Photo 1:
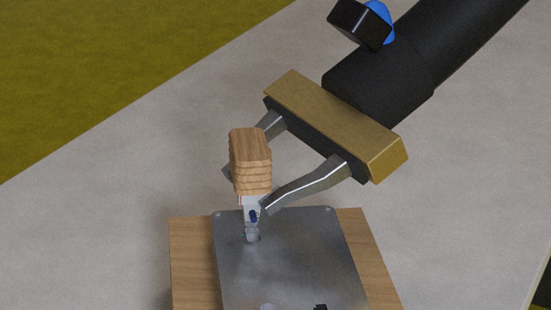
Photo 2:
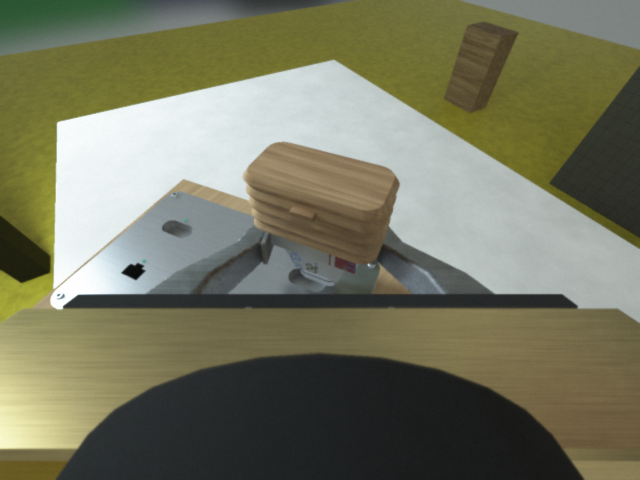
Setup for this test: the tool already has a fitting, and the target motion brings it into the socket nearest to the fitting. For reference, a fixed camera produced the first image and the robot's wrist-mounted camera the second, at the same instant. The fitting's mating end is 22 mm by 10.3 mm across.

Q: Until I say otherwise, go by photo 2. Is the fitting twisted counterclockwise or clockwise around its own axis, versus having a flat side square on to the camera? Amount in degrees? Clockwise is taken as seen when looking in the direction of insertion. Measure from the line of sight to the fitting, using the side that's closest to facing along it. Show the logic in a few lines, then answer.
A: Across its lower end, its midline runs from (302, 268) to (337, 281)
Square to the camera, that would run from (300, 274) to (339, 274)
So it's rolled about 24° clockwise
Final answer: clockwise, 24°

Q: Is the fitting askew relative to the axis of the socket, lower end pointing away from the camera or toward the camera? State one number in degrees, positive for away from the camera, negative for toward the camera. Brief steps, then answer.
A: Lower end at (320, 274)
50 mm back along its center line: (320, 206)
If it were straight, that would be at (319, 207)
The difference has a component of 1.4 px away from the camera
At about 1.73 px/mm, that's 1.4 / 1.73 = 0.8 mm
Its tail end leans asin(0.8 / 50) = 1° that way, so its lower end points toward the camera
Final answer: -1

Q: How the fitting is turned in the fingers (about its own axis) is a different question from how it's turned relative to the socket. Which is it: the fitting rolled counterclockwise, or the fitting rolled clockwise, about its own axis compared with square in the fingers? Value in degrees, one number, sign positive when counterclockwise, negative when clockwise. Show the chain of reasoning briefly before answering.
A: Across its lower end, its midline runs from (302, 268) to (337, 281)
Square in the fingers, that would run from (300, 274) to (339, 274)
So it's rolled about 24° clockwise
Final answer: -24

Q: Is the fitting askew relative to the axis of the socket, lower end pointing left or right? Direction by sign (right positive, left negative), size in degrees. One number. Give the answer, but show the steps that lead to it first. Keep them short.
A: Lower end at (320, 274)
50 mm back along its center line: (320, 206)
If it were straight, that would be at (319, 207)
The difference has a component of 1.0 px right
At about 2.46 px/mm, that's 1.0 / 2.46 = 0.4 mm
Its tail end leans asin(0.4 / 50) = 0° that way
Final answer: 0

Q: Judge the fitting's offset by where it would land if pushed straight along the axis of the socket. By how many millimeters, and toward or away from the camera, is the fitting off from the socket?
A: 2.3 mm toward the camera.

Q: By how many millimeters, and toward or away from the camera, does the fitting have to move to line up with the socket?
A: 2.3 mm away from the camera.
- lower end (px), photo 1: (250, 219)
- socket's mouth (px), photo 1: (252, 234)
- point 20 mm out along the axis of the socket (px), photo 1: (253, 212)
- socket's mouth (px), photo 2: (306, 279)
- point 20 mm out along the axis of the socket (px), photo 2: (305, 259)
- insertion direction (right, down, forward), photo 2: [0.01, 0.63, 0.77]
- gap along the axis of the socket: 8.4 mm
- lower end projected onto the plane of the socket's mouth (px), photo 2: (320, 282)
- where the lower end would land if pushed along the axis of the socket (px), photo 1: (249, 228)

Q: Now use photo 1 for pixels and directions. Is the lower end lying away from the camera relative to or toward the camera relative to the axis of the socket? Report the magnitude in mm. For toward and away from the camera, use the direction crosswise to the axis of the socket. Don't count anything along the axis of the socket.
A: away, 7.4 mm

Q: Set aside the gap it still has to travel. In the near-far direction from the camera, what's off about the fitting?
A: It's too far from the camera.

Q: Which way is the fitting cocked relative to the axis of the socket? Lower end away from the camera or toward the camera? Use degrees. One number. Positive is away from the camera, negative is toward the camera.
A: 0
